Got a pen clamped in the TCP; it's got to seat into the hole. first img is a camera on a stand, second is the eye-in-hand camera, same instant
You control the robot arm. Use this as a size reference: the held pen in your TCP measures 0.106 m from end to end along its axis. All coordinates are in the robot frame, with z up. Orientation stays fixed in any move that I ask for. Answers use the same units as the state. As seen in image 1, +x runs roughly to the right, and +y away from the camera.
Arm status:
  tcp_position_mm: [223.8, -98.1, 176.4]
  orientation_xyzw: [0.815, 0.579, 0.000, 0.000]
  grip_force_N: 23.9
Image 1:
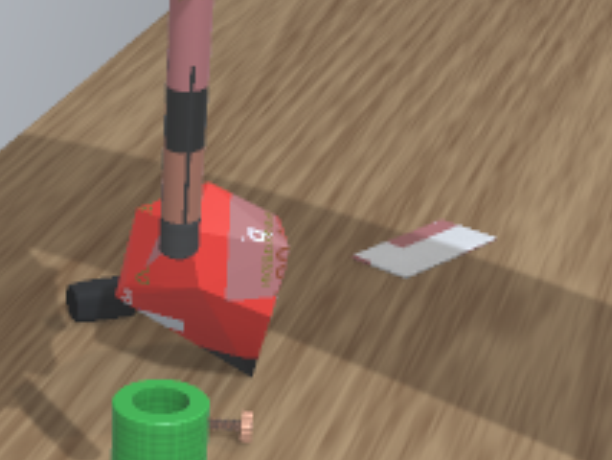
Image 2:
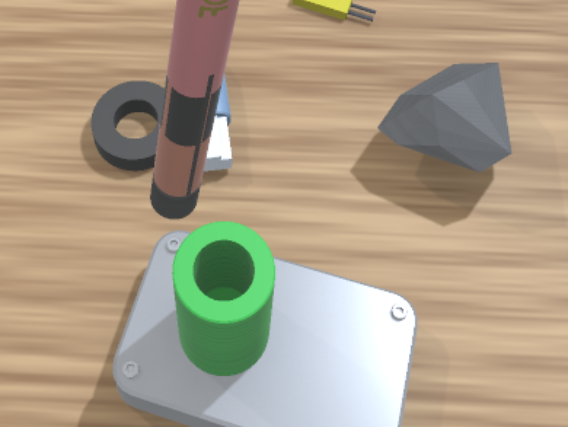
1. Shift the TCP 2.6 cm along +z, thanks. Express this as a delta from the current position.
[0.0, 0.0, 26.0]
